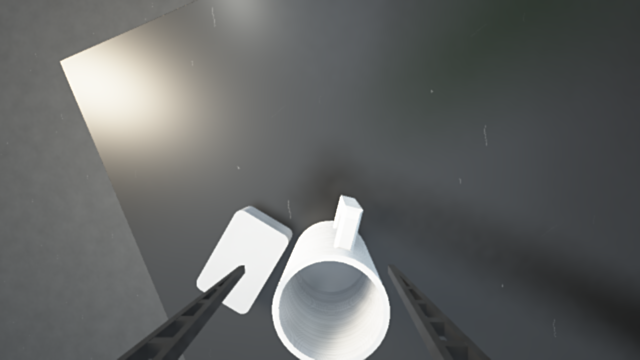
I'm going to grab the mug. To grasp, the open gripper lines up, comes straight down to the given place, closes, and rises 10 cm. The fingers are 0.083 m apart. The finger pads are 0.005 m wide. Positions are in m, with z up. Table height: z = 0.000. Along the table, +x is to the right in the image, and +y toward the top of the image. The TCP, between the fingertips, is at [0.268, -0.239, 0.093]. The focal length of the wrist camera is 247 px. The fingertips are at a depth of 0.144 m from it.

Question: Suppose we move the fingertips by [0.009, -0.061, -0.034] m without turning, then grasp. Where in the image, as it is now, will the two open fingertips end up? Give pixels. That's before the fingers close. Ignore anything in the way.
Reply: [274, 331] and [387, 332]

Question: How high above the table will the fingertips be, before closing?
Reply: 0.059 m

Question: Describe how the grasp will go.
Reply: A finger catches its edge, and pushes it aside.
